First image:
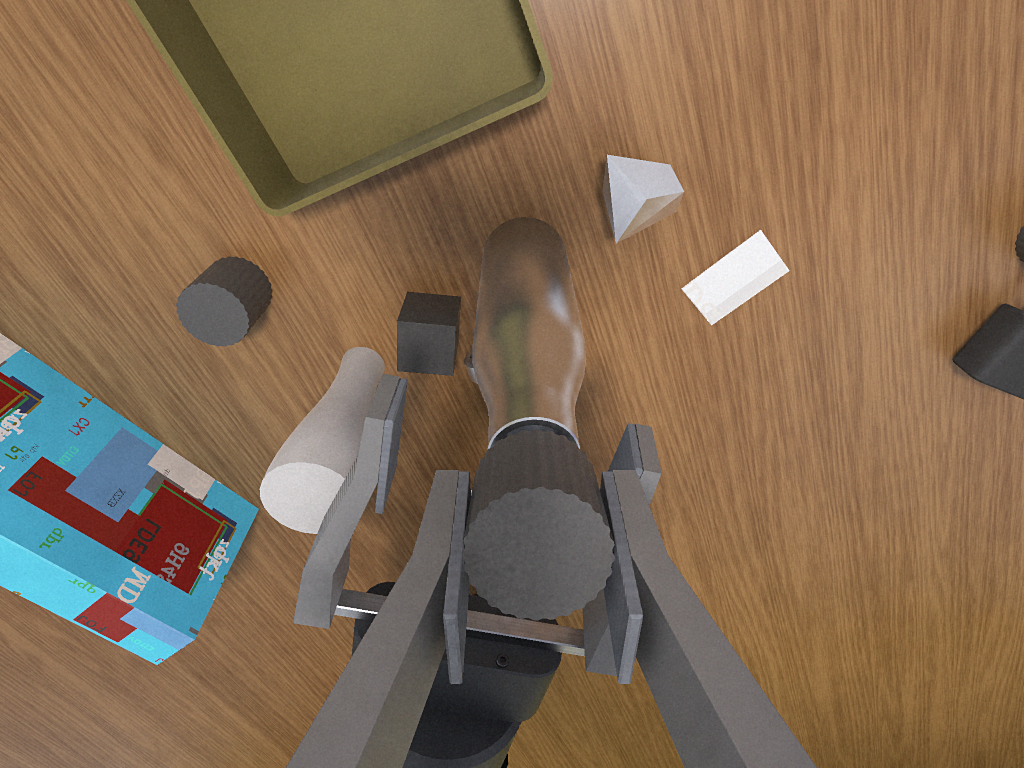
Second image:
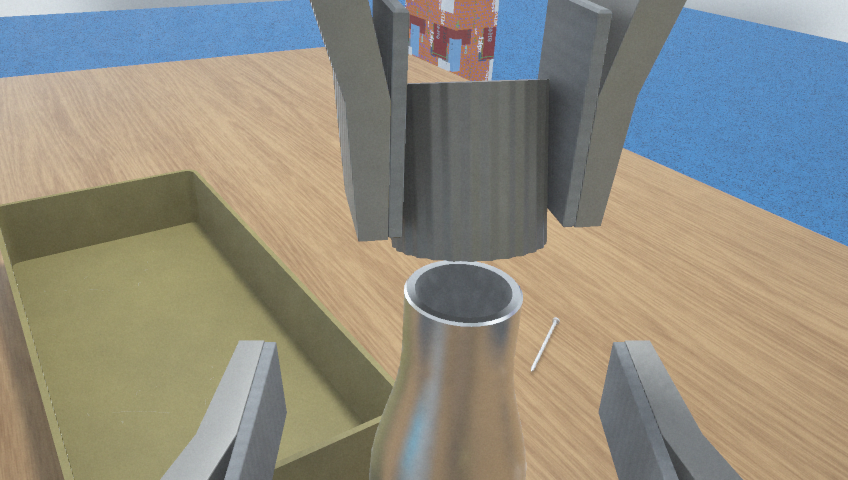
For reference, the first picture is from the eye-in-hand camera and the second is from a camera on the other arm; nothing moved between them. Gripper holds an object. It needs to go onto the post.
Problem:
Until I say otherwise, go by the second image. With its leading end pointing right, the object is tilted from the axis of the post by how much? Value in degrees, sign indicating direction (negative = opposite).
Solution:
5.7

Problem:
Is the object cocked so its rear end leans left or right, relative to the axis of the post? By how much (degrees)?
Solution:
5.7° left

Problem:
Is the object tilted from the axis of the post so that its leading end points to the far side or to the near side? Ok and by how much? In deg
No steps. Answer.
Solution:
14.9° to the near side
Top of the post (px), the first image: (533, 455)
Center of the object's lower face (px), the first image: (535, 486)
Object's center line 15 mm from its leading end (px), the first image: (536, 517)
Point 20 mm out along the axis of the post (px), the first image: (536, 511)
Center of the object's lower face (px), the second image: (468, 241)
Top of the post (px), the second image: (463, 289)
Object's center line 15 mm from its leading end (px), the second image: (467, 163)
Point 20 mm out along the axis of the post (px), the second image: (471, 199)
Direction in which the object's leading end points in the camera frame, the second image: [0.03, 0.97, 0.24]
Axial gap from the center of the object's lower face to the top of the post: 11.3 mm
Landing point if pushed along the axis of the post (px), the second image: (463, 289)
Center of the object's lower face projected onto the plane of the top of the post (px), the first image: (533, 456)
